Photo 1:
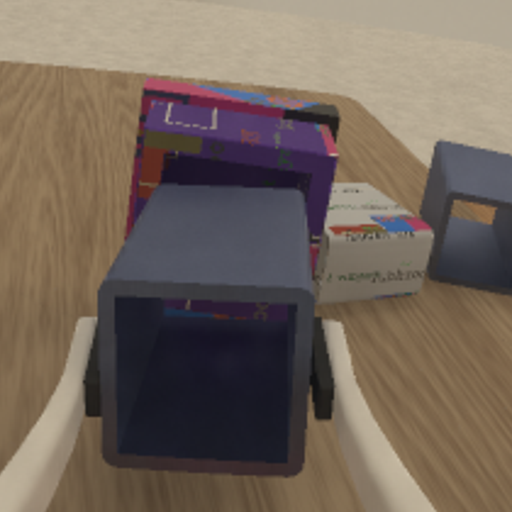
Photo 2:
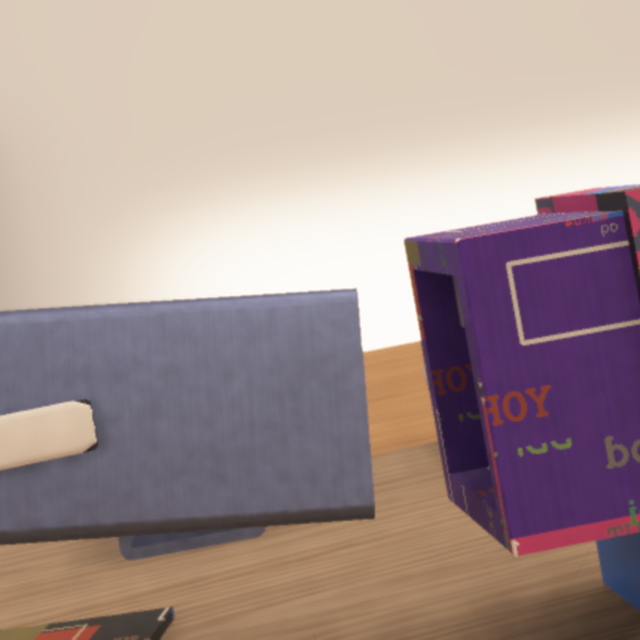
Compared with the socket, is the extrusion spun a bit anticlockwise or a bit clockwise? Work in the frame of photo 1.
anticlockwise

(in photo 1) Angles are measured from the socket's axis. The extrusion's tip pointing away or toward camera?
away

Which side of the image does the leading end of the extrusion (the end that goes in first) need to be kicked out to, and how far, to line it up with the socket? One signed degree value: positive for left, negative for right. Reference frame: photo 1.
3°

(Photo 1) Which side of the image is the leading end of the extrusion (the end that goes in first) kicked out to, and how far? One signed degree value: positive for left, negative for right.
-3°

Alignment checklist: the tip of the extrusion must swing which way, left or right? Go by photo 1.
left
